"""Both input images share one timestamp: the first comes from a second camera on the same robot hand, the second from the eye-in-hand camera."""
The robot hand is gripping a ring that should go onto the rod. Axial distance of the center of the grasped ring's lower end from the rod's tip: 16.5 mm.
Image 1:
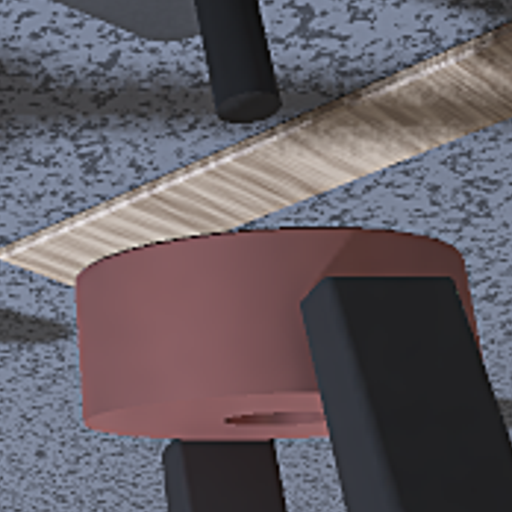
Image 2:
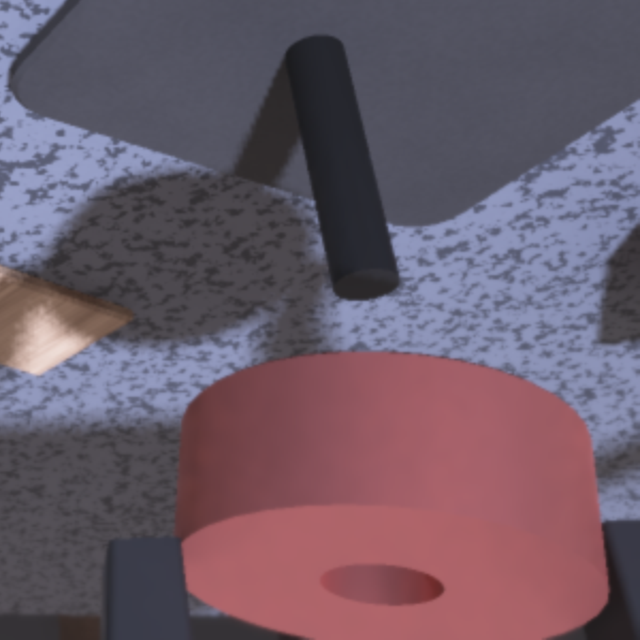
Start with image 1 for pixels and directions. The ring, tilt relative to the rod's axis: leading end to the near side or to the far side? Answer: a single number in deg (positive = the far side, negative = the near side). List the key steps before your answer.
If it were straight, the ring would be seen about 69° from end-on
It's seen about 78° from end-on
Its rear end leans 78 - 69 = 9° to the far side, so its leading end points to the near side
Answer: -9

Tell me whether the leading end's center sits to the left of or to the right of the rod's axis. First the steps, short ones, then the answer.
Leading end at [262, 272], rod at [248, 108]
Gap along the axis ≈ 16.5 mm
Pushed straight on, it lands at [231, 120]
Its miss has a component of 19.7 px left
Scale that way ≈ 10.17 px/mm
Offset = 19.7 / 10.17 = 1.9 mm
Answer: left

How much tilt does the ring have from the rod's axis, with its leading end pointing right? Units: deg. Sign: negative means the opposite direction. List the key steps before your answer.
Leading end at [262, 272]
10 mm back along its center line: [276, 382]
If it were straight, that would be at [284, 377]
The difference has a component of 8.8 px left
At about 11.32 px/mm, that's 8.8 / 11.32 = 0.8 mm
Its rear end leans asin(0.8 / 10) = 5° that way, so its leading end points right
Answer: +5

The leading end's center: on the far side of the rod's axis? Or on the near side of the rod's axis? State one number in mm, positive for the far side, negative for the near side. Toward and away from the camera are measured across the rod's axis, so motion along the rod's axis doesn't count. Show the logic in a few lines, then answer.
Image 1: leading end at [262, 272], rod at [248, 108]
Image 2: leading end at [378, 440], rod at [366, 285]
Let g be the gap along the axis, d the offset away from image 1's camera, and s the offset to the right in image 1
s ≈ -1.9 mm
In image 1 it looks 15.4 mm out along the axis: 0.88 g + 0.47 d = 15.4
In image 2 it looks -2.0 mm across the axis (right is positive): -1.0 d + 0.1 s = -2.0
Solving: g = 16.5 mm, d = 1.8 mm
Answer: +1.8
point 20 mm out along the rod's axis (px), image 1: [289, 298]
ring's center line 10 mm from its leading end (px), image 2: [380, 548]
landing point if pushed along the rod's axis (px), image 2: [343, 281]

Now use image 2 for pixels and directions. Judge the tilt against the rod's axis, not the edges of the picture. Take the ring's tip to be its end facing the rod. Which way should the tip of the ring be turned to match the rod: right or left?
Left

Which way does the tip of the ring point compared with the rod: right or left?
Right
